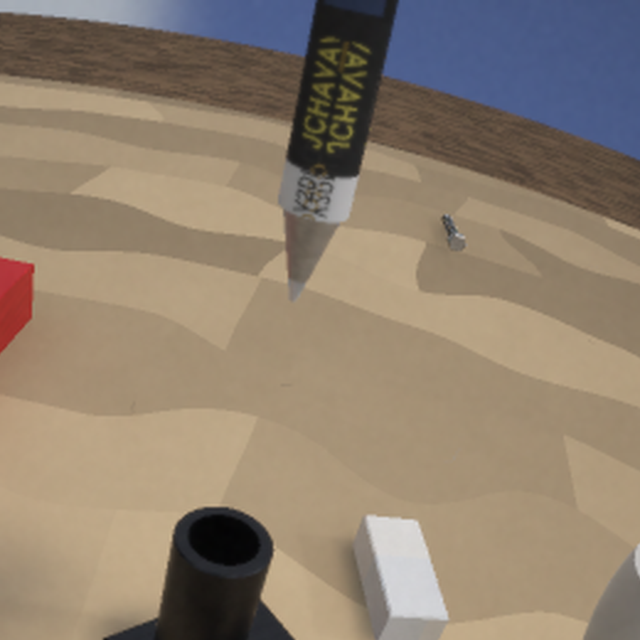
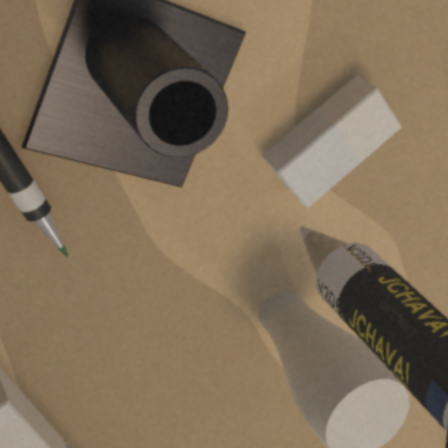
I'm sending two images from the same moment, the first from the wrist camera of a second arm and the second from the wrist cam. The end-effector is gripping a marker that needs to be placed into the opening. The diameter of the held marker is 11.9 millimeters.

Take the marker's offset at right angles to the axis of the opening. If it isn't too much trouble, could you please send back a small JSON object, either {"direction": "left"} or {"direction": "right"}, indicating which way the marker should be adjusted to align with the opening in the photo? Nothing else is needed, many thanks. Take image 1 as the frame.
{"direction": "left"}
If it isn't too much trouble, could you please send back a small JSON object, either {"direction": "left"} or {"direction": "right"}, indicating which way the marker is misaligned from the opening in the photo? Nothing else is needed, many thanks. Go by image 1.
{"direction": "right"}
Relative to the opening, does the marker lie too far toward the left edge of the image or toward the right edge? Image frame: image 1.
It lies too far toward the right edge.
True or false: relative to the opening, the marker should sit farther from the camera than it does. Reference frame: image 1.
False
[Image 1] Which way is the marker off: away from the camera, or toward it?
away
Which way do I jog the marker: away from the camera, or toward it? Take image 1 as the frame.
toward
